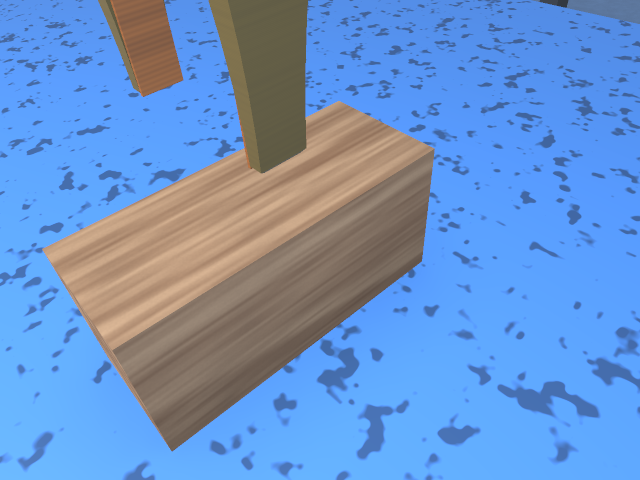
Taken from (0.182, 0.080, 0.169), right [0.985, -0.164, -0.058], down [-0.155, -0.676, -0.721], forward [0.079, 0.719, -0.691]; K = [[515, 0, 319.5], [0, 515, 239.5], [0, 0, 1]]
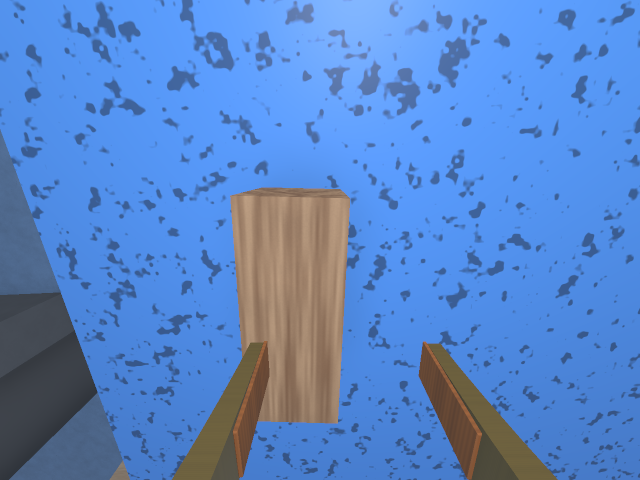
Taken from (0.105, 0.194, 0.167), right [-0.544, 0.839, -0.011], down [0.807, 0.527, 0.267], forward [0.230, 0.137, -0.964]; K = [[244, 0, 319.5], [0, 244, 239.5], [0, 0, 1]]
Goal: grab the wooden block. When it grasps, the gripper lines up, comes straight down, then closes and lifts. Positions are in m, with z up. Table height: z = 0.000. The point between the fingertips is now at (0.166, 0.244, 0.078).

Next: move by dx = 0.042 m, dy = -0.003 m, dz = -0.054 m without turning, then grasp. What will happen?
It's held firmly, and lifts cleanly.

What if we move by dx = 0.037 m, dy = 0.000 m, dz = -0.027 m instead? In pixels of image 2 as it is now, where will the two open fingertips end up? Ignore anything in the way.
(246, 368) and (360, 369)

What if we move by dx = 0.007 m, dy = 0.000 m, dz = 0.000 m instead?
(260, 368) and (409, 369)

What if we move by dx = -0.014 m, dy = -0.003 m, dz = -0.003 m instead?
(280, 326) and (433, 326)

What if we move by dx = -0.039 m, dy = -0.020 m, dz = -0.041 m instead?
(288, 237) and (408, 237)
